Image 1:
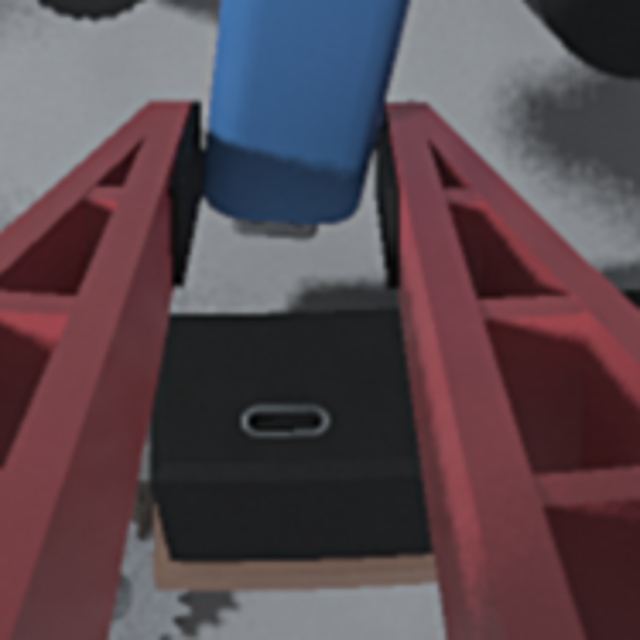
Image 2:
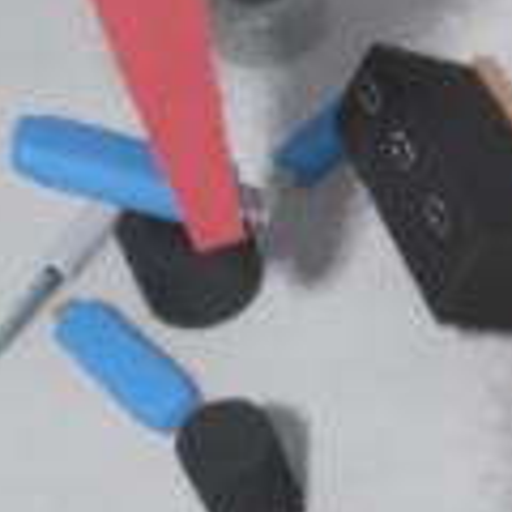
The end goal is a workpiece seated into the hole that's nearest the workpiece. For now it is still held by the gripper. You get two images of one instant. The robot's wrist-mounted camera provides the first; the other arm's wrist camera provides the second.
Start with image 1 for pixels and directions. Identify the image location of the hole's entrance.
x=285, y=420

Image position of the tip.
x=273, y=228

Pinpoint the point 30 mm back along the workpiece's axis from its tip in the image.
x=307, y=37

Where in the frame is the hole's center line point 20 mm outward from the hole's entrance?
x=281, y=342

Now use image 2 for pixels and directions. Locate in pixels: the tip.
x=267, y=205

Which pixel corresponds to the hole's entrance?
x=437, y=214

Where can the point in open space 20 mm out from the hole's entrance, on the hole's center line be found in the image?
x=351, y=200

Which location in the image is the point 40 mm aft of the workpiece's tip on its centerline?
x=63, y=154

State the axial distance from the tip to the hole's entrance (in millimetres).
36 mm

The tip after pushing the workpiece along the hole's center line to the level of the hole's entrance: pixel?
x=428, y=230

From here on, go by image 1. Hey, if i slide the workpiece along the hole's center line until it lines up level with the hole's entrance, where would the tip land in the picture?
x=281, y=390

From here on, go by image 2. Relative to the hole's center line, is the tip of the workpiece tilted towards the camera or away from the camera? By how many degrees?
towards, 5°

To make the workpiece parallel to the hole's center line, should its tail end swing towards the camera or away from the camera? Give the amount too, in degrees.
towards, 5°

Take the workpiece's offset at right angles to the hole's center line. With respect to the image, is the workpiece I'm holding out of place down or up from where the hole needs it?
down

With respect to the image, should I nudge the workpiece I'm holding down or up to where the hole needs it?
up

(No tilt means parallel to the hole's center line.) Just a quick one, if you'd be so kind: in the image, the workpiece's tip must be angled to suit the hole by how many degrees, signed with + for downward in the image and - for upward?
-4°

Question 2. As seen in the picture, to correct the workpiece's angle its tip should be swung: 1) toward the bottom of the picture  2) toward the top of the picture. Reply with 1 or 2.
2
